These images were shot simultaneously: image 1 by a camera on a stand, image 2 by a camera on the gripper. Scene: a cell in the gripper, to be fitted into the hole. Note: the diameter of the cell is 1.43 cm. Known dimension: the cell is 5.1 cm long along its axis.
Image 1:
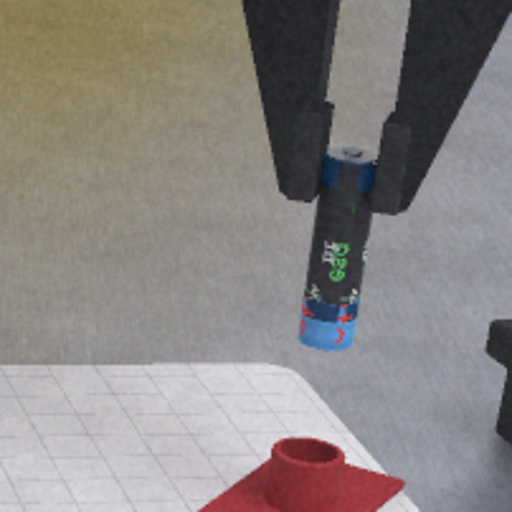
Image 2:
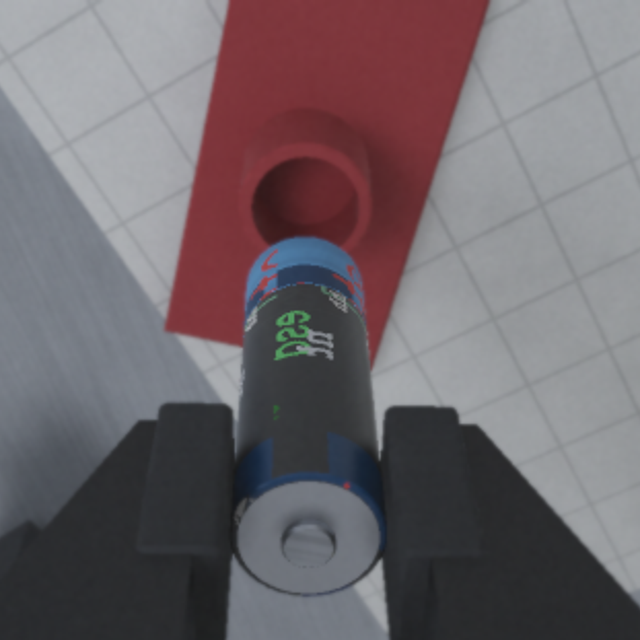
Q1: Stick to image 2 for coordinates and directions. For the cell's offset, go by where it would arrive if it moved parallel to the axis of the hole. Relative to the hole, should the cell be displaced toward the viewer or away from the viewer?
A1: Away from the viewer
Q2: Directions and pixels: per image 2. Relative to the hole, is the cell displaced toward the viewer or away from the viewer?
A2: Toward the viewer
